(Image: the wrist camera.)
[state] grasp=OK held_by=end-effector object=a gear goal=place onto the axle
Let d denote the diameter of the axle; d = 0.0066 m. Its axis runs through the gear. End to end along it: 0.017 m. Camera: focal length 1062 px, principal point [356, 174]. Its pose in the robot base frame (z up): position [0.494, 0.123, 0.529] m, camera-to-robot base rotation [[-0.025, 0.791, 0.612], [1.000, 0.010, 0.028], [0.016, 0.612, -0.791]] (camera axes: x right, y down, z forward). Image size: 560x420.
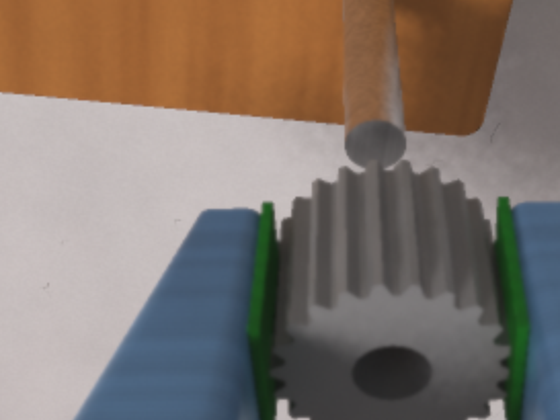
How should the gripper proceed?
Move the gear 2.2 mm toward the camera. Then guide it straight on.

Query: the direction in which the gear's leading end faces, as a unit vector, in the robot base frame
[0.00, 0.00, -1.00]

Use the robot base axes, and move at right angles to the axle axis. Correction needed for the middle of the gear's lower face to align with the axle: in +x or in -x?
-x

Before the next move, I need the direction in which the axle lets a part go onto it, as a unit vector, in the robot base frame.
[0.00, 0.00, -1.00]

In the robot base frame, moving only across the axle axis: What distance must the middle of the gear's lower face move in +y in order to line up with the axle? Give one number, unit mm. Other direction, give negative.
-0.6

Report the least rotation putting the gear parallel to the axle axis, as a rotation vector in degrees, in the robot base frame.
[0, 0, 0]
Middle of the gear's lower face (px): [385, 244]
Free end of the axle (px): [375, 145]
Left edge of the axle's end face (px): [344, 146]
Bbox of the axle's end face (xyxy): [344, 119, 406, 169]
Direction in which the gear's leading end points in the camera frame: [-0.01, -0.61, 0.79]
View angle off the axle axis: 36°

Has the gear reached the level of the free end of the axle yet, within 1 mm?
No
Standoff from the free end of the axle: 13.5 mm
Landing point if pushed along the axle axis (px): [380, 161]
